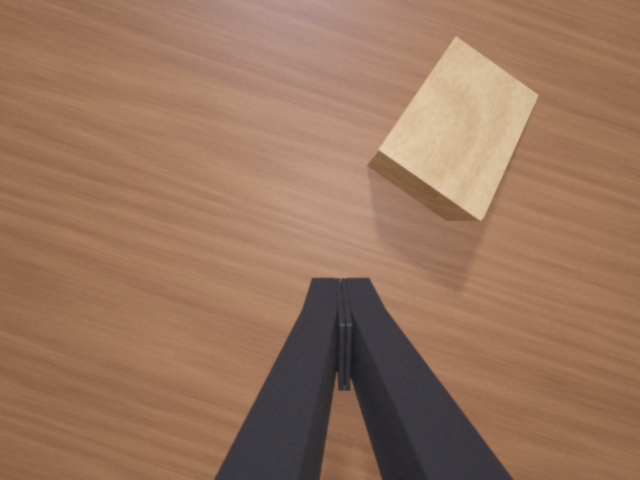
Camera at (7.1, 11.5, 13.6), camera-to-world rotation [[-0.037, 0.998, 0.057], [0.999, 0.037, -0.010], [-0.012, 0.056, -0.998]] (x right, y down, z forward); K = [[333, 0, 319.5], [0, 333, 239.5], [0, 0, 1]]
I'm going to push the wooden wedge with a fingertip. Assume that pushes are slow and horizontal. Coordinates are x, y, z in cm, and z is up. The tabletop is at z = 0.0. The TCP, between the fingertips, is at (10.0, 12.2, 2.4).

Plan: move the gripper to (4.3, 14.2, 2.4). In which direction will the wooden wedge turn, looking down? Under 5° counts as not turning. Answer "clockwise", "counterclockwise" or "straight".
clockwise

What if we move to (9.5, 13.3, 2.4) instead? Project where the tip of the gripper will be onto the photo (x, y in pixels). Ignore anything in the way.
(372, 293)

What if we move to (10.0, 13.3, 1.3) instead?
(368, 300)

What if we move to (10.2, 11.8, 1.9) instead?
(326, 307)

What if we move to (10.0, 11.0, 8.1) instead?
(287, 387)

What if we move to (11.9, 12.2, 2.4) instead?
(338, 360)

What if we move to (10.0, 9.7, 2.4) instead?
(266, 303)
